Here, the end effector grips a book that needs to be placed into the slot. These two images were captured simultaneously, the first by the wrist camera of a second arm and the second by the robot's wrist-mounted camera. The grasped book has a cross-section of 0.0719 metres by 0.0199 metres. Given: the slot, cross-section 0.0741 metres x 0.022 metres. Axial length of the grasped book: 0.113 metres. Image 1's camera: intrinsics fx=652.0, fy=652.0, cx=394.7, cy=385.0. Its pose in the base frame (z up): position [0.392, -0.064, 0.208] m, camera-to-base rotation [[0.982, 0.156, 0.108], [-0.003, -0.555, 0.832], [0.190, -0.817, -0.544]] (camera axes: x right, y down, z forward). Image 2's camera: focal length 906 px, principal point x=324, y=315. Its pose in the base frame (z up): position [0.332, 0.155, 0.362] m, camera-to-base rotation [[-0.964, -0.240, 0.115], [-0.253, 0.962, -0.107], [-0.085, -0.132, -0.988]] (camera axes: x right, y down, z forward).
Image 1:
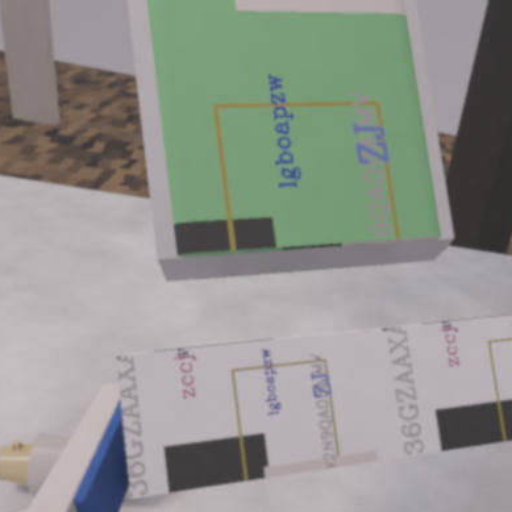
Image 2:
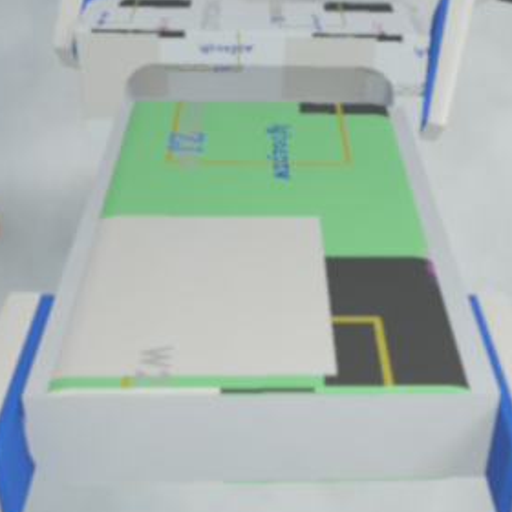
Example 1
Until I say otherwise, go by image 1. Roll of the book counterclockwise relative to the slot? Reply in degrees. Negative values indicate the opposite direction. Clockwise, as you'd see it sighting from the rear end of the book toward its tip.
0.0
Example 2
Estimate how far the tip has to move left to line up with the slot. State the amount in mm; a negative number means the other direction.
-0.2
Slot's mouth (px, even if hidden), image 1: x=325, y=348
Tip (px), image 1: x=312, y=259
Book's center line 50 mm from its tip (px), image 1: x=286, y=73
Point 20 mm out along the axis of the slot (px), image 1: x=314, y=270
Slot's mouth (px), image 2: x=260, y=103
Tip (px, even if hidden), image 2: x=261, y=137
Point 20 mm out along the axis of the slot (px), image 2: x=260, y=133
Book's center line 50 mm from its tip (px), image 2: x=261, y=235
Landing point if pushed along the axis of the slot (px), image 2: x=261, y=103
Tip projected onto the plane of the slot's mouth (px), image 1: x=324, y=348
